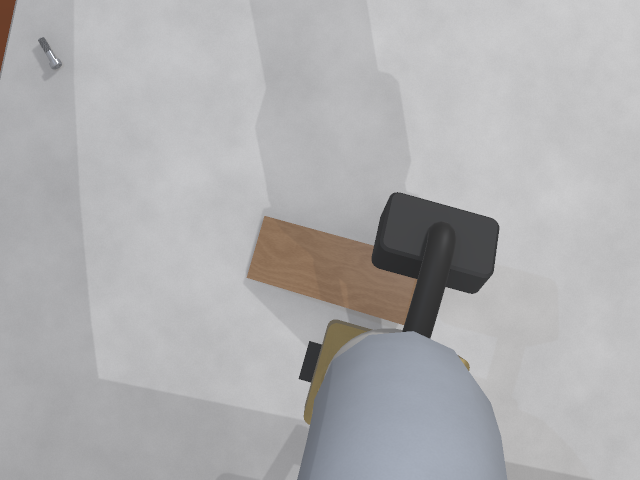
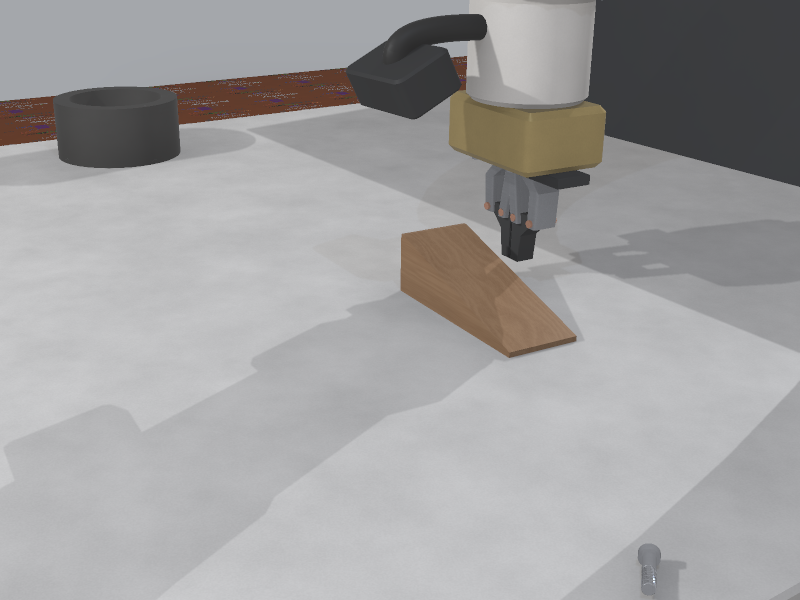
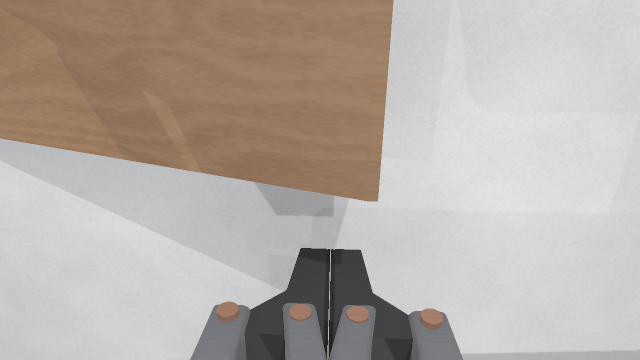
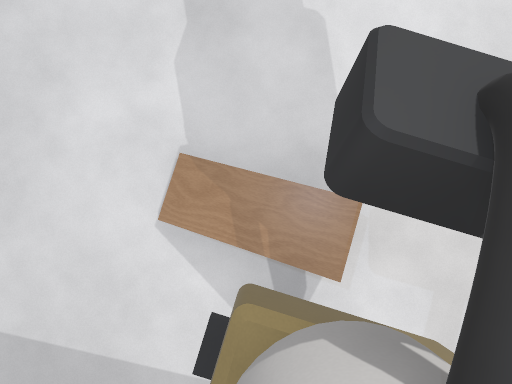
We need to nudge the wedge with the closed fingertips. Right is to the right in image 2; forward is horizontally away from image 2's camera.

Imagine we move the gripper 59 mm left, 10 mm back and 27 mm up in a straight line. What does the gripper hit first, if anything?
The wedge
